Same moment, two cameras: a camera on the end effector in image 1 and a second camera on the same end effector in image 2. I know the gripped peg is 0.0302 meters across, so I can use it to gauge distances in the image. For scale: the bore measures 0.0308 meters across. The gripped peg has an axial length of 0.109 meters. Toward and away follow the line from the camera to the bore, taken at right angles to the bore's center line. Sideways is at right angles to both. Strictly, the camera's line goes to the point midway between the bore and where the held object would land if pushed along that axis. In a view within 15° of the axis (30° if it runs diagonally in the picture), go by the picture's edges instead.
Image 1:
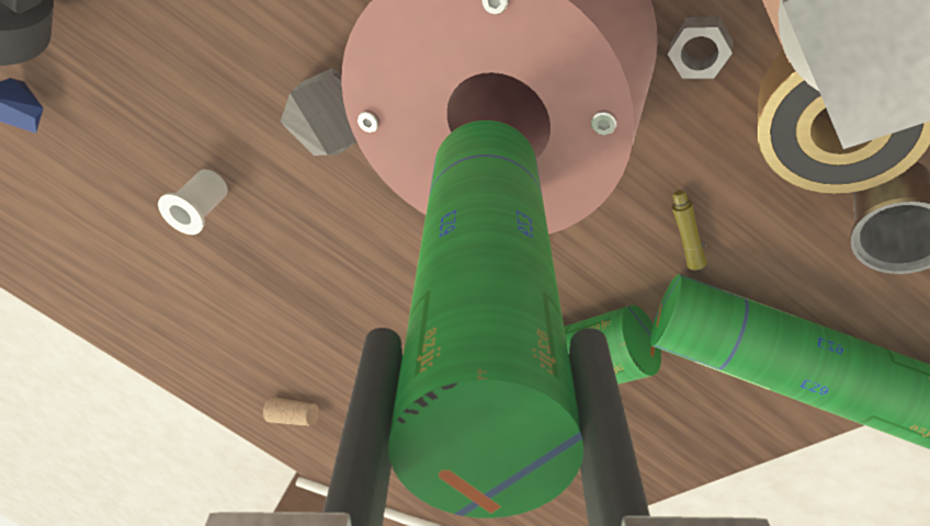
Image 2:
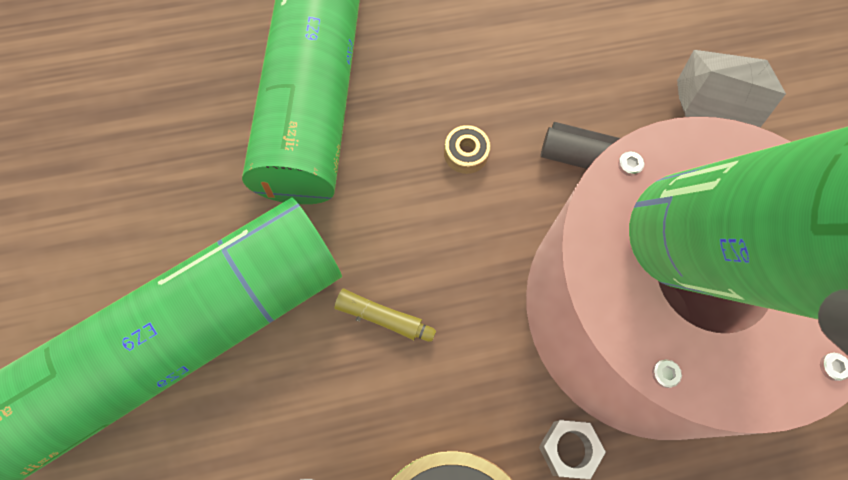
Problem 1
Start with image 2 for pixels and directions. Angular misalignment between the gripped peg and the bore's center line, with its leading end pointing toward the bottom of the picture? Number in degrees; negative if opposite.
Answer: -15

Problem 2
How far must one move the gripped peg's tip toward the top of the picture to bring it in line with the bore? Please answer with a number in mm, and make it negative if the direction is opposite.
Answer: -13.0

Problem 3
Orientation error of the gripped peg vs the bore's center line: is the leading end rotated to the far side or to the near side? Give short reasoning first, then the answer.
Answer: Leading end at (687, 230)
50 mm back along its center line: (798, 228)
If it were straight, that would be at (806, 133)
The difference has a component of 57.7 px to the near side
At about 4.8 px/mm, that's 57.7 / 4.8 = 12.0 mm
Its tail end leans asin(12.0 / 50) = 14° that way, so its leading end points to the far side
Answer: far side

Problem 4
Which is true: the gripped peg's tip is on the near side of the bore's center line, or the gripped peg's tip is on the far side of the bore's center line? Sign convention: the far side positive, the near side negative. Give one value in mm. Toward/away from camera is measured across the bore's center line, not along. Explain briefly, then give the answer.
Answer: Image 2: leading end at (687, 230), bore at (715, 274)
Image 1: leading end at (485, 170), bore at (497, 123)
Let g be the gap along the axis, d the offset away from image 2's camera, and s the offset downward in image 2
s ≈ -13.0 mm
In image 2 it looks 1.2 mm out along the axis: 0.52 g + 0.85 d + 0.06 s = 1.2
In image 1 it looks 3.7 mm across the axis (right is positive): -0.98 d - 0.21 s = 3.7
Solving: g = 5.4 mm, d = -1.0 mm
Answer: -1.0
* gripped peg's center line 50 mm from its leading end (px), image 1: (485, 257)
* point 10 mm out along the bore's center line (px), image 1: (487, 141)
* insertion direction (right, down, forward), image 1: [0.32, -0.64, 0.70]
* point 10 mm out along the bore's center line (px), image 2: (734, 263)
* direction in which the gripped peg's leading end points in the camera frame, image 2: [0.03, -0.01, 1.00]
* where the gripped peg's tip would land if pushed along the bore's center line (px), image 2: (679, 237)
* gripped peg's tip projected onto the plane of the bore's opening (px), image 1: (490, 160)

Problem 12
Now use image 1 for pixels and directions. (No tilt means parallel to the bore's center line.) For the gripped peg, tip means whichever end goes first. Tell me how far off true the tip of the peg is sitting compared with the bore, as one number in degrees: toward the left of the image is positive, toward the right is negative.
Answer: 11°

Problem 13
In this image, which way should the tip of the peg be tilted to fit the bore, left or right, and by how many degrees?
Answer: Right, 11 degrees
